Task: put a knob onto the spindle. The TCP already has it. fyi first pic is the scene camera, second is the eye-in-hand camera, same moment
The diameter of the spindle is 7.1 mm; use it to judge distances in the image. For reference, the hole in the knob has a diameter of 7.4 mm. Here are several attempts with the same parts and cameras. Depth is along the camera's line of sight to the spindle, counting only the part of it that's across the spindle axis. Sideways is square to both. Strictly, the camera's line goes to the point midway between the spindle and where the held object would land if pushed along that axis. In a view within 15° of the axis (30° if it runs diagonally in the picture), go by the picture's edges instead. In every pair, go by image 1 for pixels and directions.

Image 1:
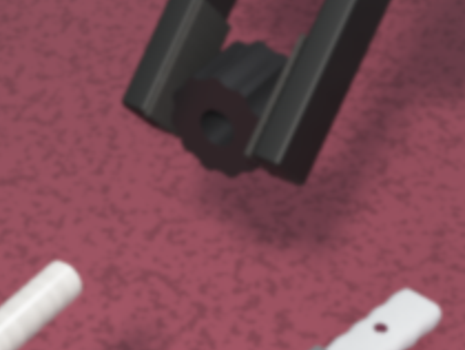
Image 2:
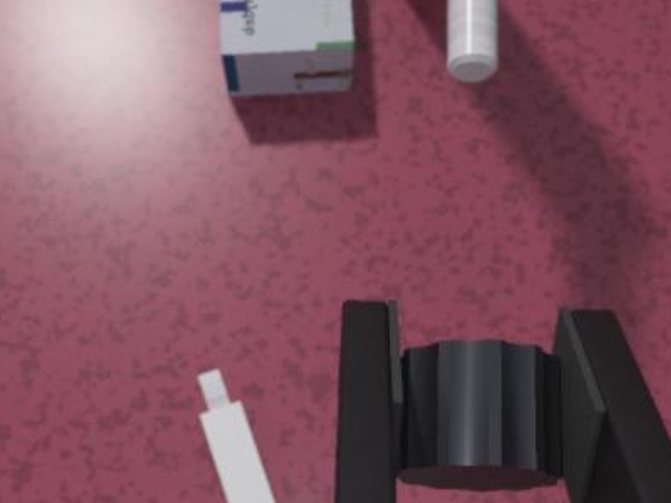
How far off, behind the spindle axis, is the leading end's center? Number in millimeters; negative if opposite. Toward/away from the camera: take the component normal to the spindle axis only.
-4
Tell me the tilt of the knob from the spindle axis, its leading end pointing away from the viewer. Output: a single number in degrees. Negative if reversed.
0
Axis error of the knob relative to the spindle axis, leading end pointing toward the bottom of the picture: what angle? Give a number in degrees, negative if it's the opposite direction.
0
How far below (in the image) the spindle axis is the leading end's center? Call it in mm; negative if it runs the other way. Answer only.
-3
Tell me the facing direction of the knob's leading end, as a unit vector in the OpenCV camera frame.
[-0.60, 0.57, -0.57]

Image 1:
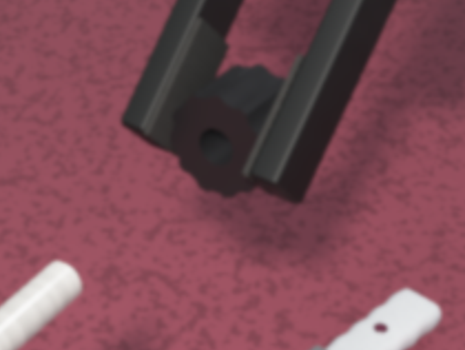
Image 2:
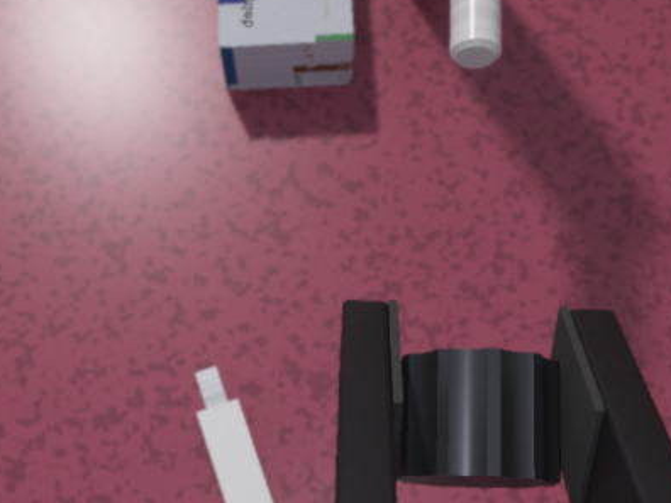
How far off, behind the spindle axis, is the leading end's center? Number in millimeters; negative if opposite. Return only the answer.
0
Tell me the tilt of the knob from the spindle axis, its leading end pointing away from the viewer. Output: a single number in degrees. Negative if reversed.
-4
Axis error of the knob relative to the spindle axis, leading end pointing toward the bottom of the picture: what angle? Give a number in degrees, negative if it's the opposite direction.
-3
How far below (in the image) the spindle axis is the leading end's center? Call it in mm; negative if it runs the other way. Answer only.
0
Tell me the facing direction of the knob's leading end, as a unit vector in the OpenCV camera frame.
[-0.59, 0.51, -0.63]

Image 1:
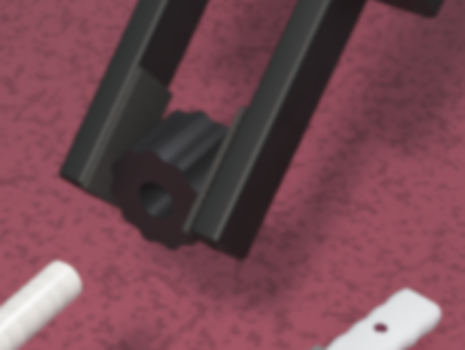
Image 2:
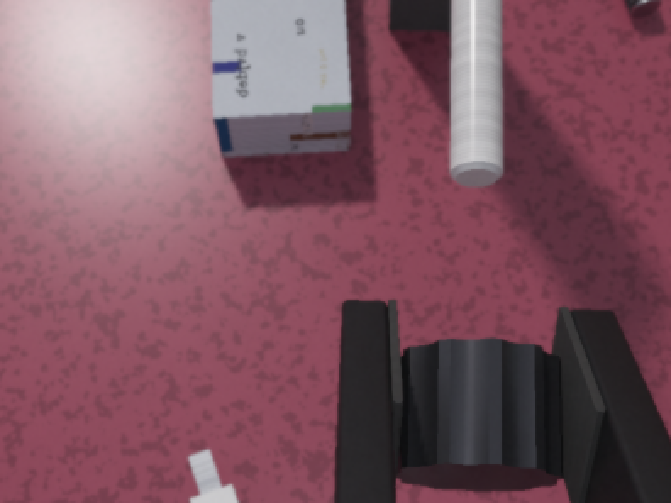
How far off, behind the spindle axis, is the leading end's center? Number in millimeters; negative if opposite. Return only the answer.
0
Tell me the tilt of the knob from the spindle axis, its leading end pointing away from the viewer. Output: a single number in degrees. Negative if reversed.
0
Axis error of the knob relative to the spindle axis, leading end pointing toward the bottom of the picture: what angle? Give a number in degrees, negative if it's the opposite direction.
0
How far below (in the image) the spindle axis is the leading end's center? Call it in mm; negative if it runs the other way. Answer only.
0
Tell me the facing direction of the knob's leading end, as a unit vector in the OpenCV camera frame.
[-0.60, 0.57, -0.57]

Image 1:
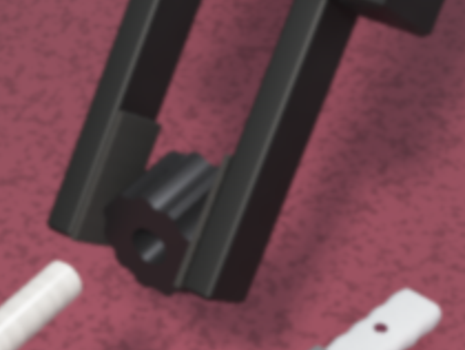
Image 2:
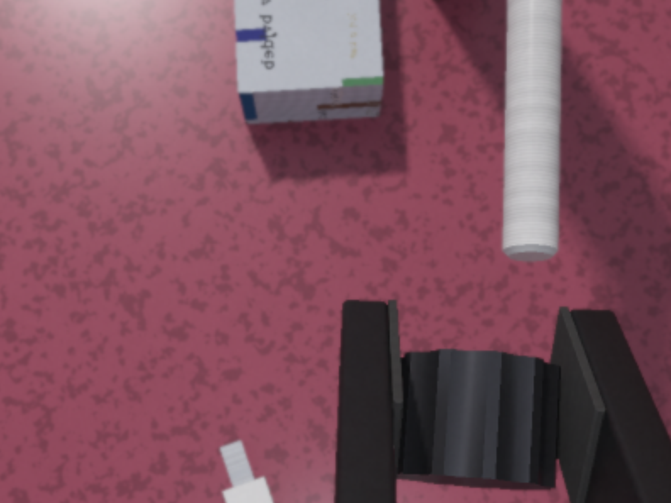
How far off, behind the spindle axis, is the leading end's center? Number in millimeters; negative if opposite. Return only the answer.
-4
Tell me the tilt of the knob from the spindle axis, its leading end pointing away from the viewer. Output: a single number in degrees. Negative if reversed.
+3
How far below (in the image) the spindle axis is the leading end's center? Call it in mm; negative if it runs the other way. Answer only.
+5
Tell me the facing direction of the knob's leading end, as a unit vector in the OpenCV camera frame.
[-0.63, 0.59, -0.52]

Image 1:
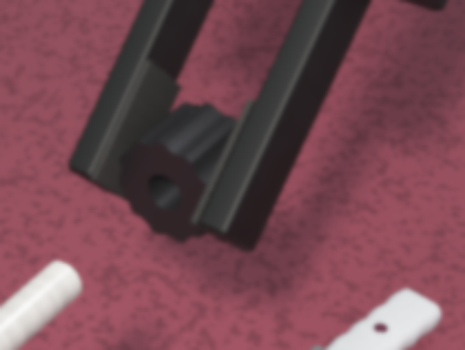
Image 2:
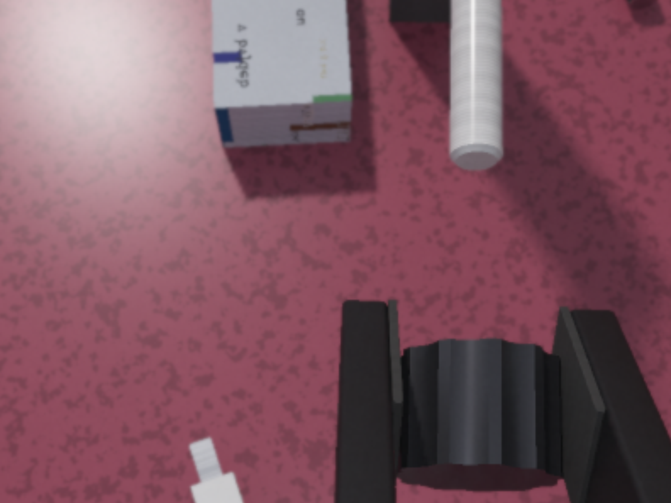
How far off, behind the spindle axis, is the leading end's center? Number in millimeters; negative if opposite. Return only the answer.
0
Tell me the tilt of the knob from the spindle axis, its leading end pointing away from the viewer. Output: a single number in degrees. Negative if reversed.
0
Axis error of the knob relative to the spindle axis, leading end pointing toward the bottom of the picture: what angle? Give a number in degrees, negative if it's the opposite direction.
0
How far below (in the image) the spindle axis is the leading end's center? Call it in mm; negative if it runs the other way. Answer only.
0
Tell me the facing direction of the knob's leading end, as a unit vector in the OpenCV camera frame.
[-0.60, 0.57, -0.57]
